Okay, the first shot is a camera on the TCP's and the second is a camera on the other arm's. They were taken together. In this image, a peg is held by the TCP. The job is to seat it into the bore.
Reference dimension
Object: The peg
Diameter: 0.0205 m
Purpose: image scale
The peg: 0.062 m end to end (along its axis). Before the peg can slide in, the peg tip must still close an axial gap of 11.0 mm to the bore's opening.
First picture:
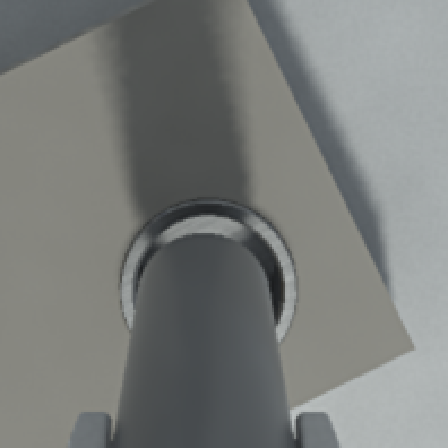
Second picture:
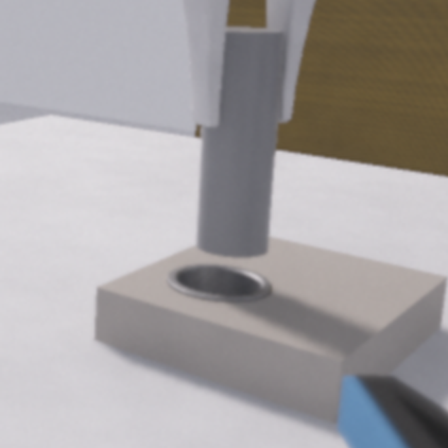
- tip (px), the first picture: [203, 298]
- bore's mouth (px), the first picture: [208, 290]
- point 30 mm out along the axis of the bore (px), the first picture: [209, 391]
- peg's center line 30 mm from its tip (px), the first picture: [203, 417]
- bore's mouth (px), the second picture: [219, 279]
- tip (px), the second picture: [231, 247]
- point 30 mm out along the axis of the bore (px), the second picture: [226, 180]
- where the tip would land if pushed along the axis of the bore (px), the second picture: [228, 283]
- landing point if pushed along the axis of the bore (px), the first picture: [203, 269]
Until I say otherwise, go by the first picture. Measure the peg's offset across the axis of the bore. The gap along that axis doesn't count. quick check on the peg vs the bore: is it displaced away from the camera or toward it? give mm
toward the camera, 3.6 mm
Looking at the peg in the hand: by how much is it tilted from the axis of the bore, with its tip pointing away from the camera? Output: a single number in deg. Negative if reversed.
-1
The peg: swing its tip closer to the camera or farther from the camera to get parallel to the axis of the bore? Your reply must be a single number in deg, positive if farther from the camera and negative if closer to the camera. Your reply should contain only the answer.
1
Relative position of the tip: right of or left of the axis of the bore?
left
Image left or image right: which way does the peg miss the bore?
Image left
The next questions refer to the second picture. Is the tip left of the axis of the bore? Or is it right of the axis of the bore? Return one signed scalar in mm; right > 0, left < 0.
2.8
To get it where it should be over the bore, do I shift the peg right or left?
left
